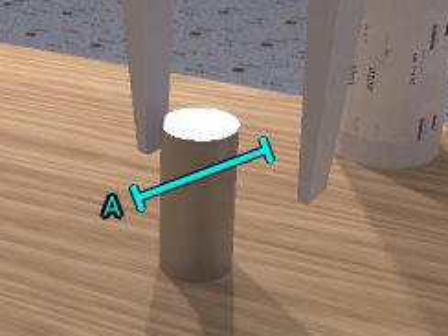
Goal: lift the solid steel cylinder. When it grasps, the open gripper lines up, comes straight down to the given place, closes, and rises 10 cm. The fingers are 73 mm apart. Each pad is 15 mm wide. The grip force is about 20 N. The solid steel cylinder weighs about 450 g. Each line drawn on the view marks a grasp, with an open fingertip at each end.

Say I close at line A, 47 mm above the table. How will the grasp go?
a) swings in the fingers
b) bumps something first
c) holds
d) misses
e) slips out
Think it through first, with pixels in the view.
Open fingertips: [137, 197] and [266, 149]
Way in: clear.
The fingers overlap it by 21 mm from their tips.
Width at the pads: 32 mm
Once gripped, the pads press on it head-on.
Weight: about 450 g
Center of mass: [197, 195], 5 mm horizontally from the middle of where it's gripped
The pads can hold that.
Answer: c
